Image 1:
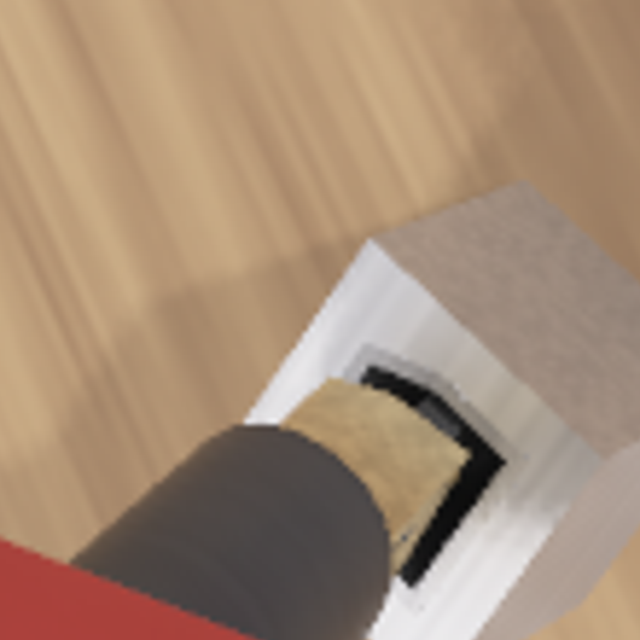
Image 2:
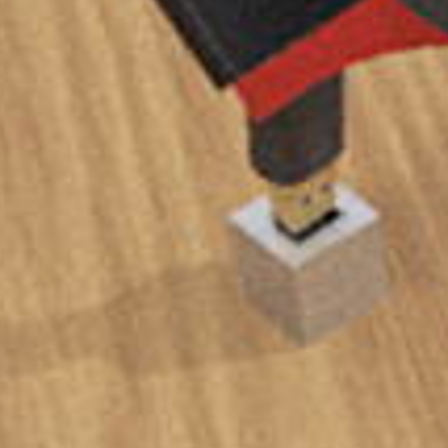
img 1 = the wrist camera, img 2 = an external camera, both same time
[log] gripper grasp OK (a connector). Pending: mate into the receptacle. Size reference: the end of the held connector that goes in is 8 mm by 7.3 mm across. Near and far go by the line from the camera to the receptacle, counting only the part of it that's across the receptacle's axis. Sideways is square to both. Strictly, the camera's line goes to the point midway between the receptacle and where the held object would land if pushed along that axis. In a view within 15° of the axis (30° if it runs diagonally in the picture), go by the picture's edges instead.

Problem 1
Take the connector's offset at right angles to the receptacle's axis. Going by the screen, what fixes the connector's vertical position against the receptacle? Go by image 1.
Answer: Bring it lower
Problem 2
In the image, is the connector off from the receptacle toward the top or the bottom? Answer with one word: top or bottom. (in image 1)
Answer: top
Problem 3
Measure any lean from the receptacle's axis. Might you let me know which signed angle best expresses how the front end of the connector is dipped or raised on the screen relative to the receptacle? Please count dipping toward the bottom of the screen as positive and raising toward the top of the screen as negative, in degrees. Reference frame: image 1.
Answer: -9°
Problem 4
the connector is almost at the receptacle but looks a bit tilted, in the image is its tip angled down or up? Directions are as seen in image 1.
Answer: its tip is angled up.
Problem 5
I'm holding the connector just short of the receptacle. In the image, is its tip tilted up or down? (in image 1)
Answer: Up
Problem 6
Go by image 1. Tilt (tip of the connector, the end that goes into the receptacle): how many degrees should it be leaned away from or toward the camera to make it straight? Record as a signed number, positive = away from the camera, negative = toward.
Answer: -2°
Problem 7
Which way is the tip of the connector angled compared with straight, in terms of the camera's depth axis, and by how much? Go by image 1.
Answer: Away from the camera, 2°
